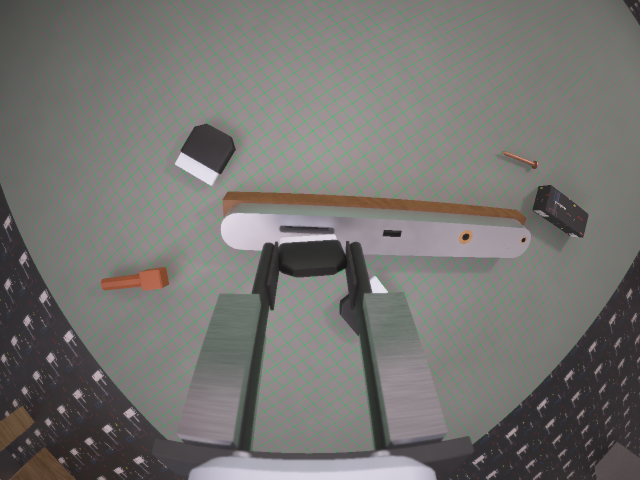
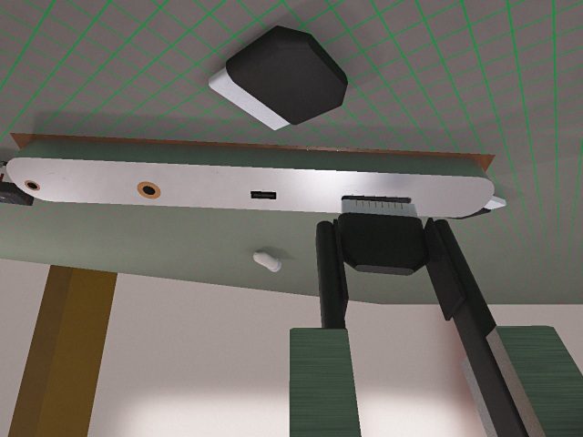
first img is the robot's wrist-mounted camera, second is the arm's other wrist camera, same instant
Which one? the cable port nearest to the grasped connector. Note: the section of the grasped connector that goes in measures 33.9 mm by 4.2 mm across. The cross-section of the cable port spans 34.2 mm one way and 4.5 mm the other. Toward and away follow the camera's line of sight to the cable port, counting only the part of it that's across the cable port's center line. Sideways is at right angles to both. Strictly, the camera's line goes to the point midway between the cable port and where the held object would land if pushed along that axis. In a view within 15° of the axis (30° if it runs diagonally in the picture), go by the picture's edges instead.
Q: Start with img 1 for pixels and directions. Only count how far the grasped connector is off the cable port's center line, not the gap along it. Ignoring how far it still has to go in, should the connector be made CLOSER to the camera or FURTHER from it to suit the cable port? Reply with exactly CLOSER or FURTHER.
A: CLOSER
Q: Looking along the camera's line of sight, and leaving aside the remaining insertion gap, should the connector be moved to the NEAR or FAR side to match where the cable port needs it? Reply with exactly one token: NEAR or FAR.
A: NEAR
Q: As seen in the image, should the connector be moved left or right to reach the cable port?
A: Left
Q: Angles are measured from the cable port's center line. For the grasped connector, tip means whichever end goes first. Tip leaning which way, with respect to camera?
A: Away from the camera.
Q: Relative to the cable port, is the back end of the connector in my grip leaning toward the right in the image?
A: Yes
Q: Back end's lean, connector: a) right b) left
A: a
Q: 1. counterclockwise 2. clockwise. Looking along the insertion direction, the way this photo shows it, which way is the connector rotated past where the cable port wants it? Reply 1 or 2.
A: 1
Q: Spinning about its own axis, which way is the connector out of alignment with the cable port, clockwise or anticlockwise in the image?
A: It's out anticlockwise.
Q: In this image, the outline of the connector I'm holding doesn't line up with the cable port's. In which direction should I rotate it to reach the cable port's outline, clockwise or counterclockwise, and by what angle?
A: Clockwise, 3°.
